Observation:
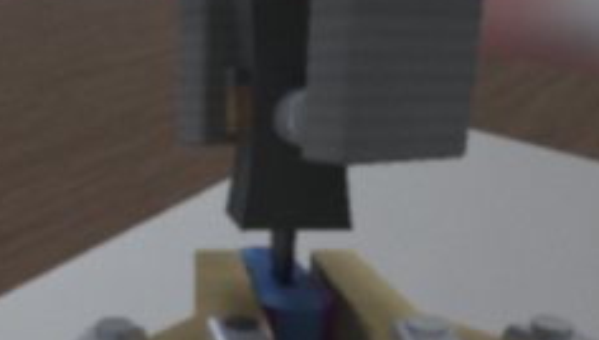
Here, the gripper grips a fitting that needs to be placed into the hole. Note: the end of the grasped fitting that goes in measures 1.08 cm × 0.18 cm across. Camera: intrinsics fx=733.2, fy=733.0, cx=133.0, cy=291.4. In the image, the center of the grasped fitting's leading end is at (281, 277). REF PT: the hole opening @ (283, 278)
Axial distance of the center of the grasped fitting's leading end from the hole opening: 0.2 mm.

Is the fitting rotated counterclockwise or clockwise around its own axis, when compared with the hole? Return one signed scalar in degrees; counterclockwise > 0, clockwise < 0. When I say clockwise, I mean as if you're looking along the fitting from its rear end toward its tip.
0

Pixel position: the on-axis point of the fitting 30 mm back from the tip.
(291, 74)

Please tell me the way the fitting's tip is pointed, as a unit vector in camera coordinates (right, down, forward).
[0.01, 0.96, 0.27]

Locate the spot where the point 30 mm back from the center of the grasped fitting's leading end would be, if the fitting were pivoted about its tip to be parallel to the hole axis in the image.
(292, 74)

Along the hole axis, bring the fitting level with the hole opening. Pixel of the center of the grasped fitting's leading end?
(281, 278)
